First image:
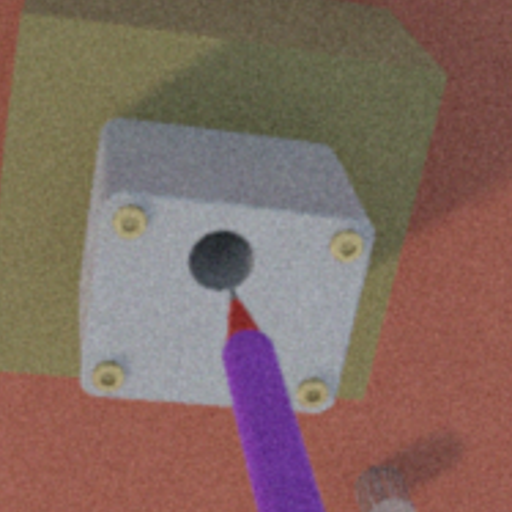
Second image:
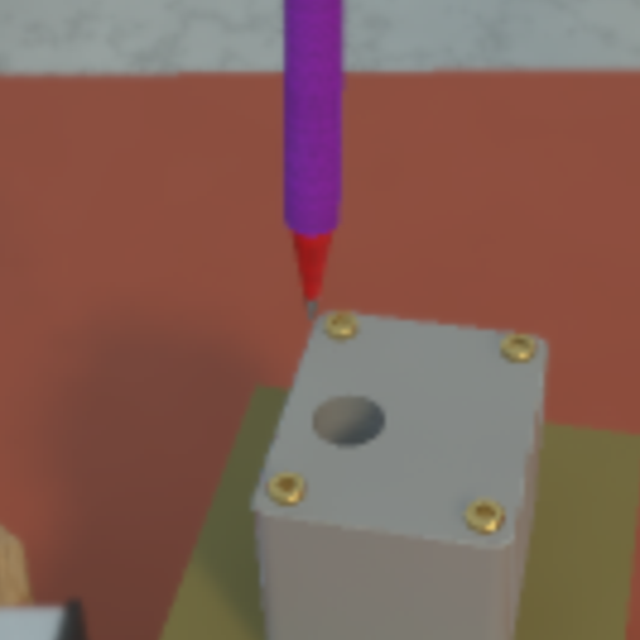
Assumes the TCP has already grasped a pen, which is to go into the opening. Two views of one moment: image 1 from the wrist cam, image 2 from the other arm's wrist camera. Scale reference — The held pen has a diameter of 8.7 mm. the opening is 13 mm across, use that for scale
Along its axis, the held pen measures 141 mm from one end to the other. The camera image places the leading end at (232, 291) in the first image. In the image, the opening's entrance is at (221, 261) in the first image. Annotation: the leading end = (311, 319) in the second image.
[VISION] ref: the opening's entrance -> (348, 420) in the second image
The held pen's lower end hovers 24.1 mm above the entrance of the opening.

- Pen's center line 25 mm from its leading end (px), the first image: (252, 368)
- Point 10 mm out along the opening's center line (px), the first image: (226, 283)
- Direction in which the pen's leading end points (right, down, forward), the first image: [-0.28, -0.60, 0.75]
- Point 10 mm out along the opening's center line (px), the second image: (347, 379)
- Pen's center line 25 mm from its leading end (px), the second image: (312, 195)
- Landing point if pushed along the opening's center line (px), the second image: (317, 422)
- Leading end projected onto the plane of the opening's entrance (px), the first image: (218, 235)
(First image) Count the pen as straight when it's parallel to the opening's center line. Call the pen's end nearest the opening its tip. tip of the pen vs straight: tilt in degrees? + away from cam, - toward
-2.7°
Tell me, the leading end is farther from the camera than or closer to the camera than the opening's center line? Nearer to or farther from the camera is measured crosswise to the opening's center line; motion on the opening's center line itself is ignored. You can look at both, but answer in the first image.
Closer
